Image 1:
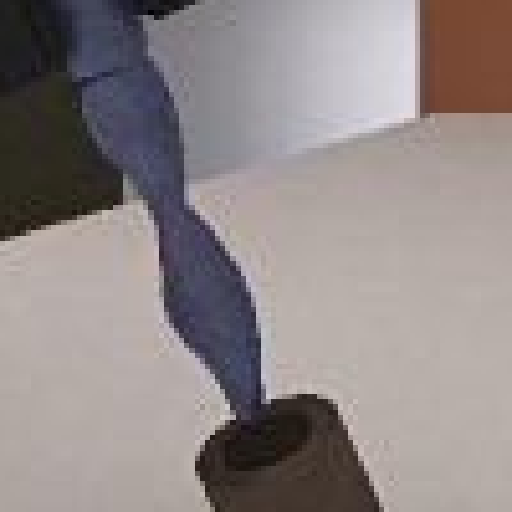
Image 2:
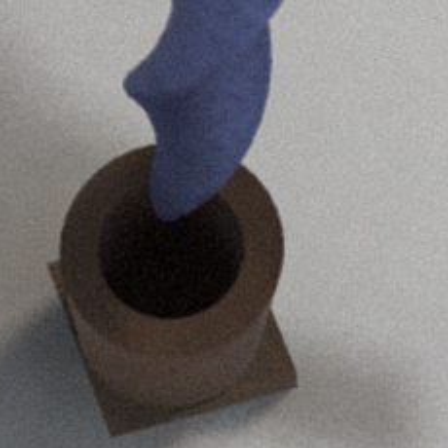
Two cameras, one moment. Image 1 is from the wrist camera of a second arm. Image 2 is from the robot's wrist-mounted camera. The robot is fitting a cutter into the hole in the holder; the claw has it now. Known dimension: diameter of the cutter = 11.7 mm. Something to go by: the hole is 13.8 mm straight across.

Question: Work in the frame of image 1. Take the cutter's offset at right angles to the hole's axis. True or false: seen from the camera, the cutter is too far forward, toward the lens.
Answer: False

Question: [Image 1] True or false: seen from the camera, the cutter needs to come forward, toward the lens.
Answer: True

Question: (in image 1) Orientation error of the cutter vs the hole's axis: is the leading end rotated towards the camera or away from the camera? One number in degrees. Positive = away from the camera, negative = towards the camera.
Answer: -0.2
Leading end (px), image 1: (247, 398)
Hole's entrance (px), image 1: (266, 440)
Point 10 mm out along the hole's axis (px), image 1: (238, 380)
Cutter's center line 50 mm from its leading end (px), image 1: (114, 75)
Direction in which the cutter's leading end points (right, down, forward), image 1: [0.36, 0.87, 0.33]
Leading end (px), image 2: (182, 162)
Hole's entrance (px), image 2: (170, 248)
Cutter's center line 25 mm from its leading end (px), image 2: (203, 37)
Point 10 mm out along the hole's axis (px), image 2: (171, 213)
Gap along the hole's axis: 3.3 mm
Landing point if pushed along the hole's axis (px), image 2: (181, 174)
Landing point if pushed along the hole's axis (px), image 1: (256, 417)

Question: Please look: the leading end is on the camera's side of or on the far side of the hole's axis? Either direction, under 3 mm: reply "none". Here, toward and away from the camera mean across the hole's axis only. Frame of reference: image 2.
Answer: Far side

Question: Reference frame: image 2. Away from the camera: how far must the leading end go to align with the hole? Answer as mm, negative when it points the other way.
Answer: -7.2
